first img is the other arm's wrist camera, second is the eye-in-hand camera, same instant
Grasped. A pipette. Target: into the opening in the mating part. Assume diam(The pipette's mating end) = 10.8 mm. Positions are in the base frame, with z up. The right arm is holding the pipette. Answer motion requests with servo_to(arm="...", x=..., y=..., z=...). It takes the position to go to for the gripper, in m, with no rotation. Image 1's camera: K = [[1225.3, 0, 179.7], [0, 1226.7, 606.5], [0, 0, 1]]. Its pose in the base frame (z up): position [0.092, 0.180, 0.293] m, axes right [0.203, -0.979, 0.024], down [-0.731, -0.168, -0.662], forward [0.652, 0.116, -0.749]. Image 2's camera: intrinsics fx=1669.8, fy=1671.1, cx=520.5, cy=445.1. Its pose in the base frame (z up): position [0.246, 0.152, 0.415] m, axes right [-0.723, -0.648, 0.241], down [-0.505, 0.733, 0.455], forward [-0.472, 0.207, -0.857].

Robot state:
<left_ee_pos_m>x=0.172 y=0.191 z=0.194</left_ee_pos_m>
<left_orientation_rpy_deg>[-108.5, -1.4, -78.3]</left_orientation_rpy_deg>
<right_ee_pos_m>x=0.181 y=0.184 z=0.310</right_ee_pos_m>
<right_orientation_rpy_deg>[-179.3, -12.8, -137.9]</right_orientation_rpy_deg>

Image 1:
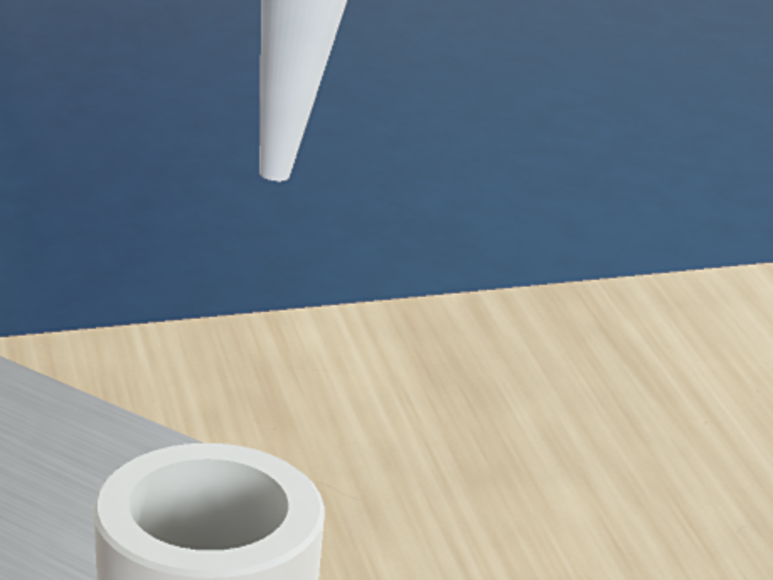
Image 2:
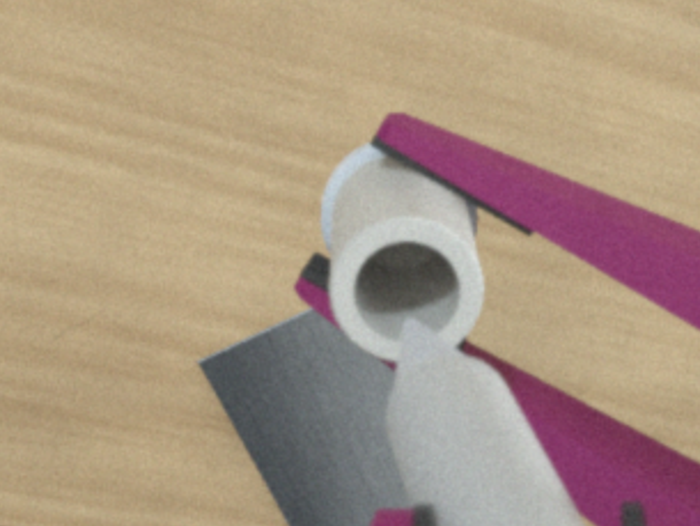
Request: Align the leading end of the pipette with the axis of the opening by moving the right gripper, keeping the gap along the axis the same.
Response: servo_to(arm="right", x=0.177, y=0.188, z=0.310)
